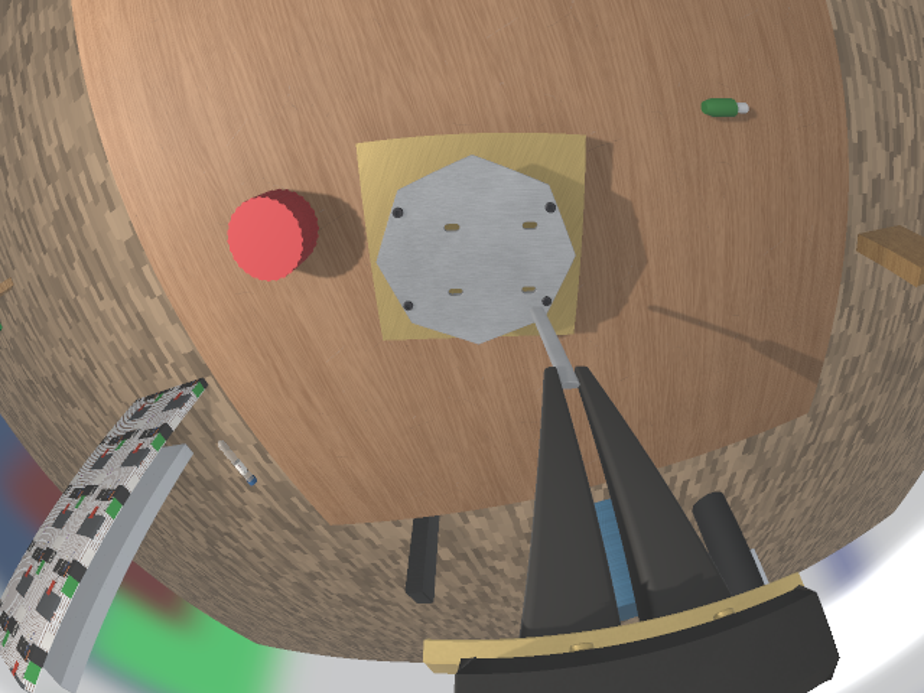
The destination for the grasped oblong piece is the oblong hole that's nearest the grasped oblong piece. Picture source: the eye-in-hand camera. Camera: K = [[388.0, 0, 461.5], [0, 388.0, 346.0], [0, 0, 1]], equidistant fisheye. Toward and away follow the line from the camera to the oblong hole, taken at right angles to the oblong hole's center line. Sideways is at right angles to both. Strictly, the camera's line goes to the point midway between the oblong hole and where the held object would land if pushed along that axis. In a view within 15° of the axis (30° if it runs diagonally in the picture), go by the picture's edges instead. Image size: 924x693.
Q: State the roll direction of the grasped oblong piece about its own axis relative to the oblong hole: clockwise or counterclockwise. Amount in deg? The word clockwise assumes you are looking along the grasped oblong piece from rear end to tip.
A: Can't tell exactly from this view: probably between 23° clockwise and 6° counterclockwise. I'd look again from closer, or from another side.
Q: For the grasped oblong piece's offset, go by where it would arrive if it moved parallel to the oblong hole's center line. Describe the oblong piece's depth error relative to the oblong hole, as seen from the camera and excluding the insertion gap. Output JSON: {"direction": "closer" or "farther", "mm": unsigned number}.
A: {"direction": "farther", "mm": 2}
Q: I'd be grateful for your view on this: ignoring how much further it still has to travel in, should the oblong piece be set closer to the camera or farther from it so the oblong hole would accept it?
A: closer
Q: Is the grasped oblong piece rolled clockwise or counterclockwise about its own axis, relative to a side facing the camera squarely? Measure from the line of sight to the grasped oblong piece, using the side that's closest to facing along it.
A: clockwise
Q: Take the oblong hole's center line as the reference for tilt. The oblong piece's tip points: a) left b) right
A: a
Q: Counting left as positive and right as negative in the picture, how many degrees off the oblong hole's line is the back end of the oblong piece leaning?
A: -3°
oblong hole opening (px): [529, 290]
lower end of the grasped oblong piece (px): [536, 309]
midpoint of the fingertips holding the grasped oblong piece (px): [565, 371]
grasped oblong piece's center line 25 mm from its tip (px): [546, 330]
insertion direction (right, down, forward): [0.02, -0.52, 0.85]
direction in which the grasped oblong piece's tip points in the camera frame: [-0.02, -0.49, 0.87]
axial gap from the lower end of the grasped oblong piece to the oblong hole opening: 23 mm
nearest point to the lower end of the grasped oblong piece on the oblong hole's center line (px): [534, 306]
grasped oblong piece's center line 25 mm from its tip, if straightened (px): [544, 331]
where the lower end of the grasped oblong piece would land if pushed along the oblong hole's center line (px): [530, 293]
